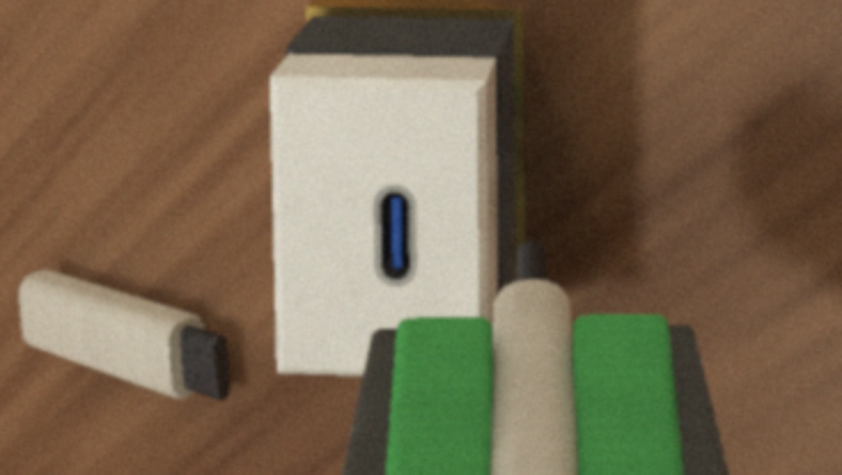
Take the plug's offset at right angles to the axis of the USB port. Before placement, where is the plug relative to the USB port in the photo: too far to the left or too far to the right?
It's too far to the right.

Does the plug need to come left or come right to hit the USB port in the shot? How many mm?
Left, 12.8 mm

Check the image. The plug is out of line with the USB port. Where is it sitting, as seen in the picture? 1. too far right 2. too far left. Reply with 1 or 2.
1

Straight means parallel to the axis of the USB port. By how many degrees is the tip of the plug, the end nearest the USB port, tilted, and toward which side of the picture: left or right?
9.0° to the left

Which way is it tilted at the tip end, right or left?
left

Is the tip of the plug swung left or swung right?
It's swung left.

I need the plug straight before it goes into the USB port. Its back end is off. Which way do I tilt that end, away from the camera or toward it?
Toward the camera.

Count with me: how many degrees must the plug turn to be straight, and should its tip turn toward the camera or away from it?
10.4 degrees, away from the camera.

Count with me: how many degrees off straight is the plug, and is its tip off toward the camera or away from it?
10.4 degrees, toward the camera.

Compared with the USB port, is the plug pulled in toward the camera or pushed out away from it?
Pulled in

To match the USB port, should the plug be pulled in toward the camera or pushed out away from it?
Pushed out

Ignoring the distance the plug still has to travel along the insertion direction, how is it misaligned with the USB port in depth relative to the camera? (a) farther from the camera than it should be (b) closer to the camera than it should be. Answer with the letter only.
b
